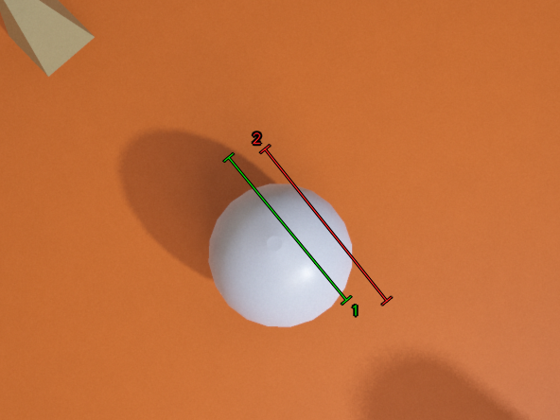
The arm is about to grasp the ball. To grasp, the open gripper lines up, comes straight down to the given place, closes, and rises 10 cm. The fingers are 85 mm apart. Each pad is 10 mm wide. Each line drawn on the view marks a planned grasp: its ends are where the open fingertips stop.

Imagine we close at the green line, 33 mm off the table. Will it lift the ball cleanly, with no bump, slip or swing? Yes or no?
Yes
